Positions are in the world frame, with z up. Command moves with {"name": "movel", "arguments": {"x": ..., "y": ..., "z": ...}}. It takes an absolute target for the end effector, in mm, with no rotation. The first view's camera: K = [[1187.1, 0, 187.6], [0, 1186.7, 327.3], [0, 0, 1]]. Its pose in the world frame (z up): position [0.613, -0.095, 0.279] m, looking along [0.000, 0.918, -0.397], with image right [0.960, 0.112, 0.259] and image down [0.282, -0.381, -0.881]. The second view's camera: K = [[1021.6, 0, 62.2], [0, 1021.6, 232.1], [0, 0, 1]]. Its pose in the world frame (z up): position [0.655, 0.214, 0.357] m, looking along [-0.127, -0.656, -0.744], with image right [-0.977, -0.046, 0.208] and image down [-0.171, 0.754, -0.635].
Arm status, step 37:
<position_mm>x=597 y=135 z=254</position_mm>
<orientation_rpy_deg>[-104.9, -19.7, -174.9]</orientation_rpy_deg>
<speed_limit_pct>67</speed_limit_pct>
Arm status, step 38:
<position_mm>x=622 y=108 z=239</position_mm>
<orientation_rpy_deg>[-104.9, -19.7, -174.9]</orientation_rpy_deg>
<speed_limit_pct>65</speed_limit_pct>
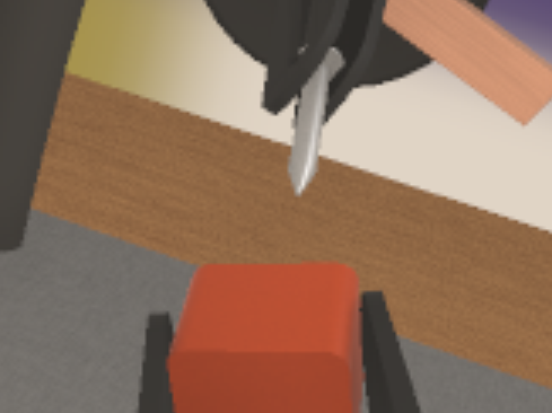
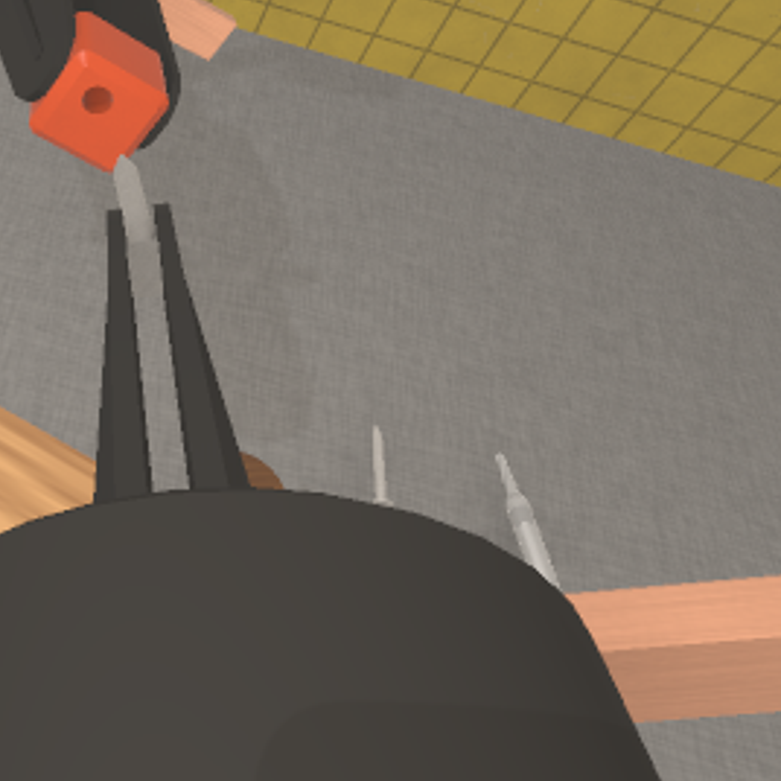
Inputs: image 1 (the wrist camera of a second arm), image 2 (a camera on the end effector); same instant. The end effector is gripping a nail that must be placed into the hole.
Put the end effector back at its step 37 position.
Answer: {"name": "movel", "arguments": {"x": 597, "y": 135, "z": 254}}
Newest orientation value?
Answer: [-104.9, -19.7, -174.9]
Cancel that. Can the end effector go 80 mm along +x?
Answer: {"name": "movel", "arguments": {"x": 702, "y": 108, "z": 239}}
